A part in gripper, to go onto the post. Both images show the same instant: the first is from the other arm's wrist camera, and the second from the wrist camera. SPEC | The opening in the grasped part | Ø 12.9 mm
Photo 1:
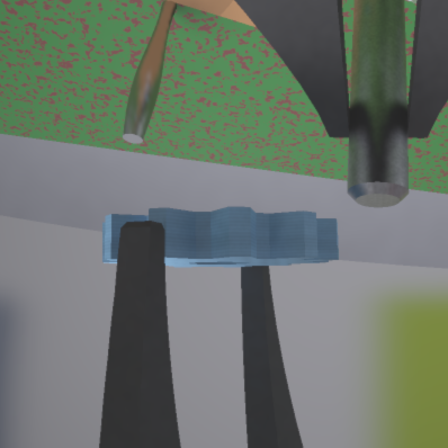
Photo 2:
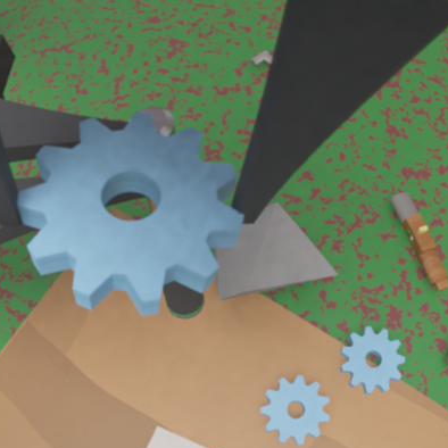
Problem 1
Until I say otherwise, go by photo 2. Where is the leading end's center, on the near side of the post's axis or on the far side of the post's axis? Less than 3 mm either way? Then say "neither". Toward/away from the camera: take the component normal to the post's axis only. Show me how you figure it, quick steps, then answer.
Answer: Photo 2: leading end at (130, 215), post at (150, 119)
Photo 1: leading end at (219, 224), post at (377, 200)
Let g be the gap along the axis, d the offset away from photo 2's camera, and s the offset to the right in photo 2
s ≈ -10.4 mm
In photo 2 it looks -20.3 mm out along the axis: 0.65 g + 0.76 d + 0.04 s = -20.3
In photo 1 it looks 5.2 mm out along the axis: 0.95 g - 0.09 d + 0.3 s = 5.2
Solving: g = 5.8 mm, d = -31.1 mm
=> Near side
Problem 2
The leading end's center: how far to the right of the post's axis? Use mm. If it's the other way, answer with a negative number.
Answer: -10.4
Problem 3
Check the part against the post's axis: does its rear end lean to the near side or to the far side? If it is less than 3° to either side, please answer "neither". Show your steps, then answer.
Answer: If it were straight, the part would be seen about 31° from end-on
It's seen about 32° from end-on
Its rear end leans 32 - 31 = 1° to the far side, so its leading end points to the near side
=> neither
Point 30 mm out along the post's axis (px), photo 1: (377, 349)
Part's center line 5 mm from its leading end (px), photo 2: (130, 203)
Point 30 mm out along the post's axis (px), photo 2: (132, 37)
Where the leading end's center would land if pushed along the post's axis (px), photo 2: (134, 226)
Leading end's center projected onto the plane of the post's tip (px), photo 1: (221, 197)
